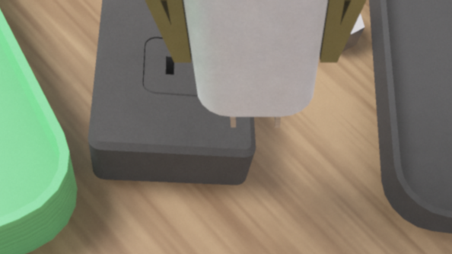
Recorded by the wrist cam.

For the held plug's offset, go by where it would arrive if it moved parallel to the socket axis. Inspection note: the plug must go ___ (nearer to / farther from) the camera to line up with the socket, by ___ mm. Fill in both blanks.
Farther from, 25 mm

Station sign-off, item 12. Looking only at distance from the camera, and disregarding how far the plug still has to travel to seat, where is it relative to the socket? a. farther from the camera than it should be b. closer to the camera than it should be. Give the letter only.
b

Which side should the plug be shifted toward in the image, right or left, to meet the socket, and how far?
Left, 23 mm

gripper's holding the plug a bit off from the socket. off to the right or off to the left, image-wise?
to the right

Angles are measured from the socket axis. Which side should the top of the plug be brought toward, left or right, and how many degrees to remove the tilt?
Right, 10°

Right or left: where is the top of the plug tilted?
left

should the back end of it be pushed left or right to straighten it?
right

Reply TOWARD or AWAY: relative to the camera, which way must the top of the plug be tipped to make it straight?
AWAY

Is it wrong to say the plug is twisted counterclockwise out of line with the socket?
Yes

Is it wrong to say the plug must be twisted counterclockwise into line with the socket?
No
